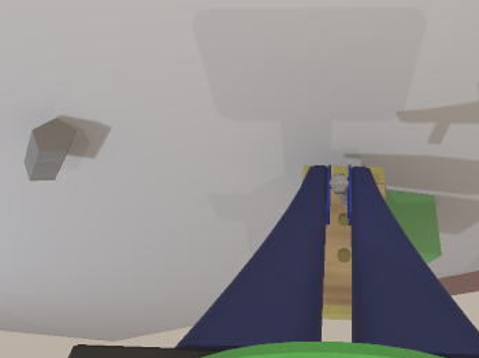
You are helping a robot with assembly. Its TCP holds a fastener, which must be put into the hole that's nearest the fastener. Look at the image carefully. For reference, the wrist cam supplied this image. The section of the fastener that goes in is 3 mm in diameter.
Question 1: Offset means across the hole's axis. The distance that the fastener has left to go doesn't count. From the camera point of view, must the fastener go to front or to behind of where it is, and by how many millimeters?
To front, 1.6 mm
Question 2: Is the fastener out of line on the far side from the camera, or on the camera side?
On the far side from the camera, 1.6 mm.
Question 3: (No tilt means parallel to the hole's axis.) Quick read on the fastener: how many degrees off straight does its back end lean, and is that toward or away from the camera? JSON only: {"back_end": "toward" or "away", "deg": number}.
{"back_end": "toward", "deg": 8}
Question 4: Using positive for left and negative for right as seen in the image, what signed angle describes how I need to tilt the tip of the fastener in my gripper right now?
6°
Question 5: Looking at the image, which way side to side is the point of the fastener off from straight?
Right
